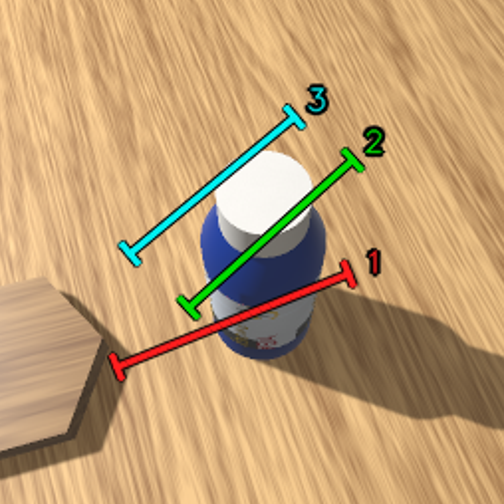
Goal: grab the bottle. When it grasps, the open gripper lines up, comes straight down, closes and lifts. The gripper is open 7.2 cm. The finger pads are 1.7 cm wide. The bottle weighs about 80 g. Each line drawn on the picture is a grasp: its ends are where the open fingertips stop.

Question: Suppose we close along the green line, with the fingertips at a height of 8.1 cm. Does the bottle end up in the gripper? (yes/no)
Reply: yes
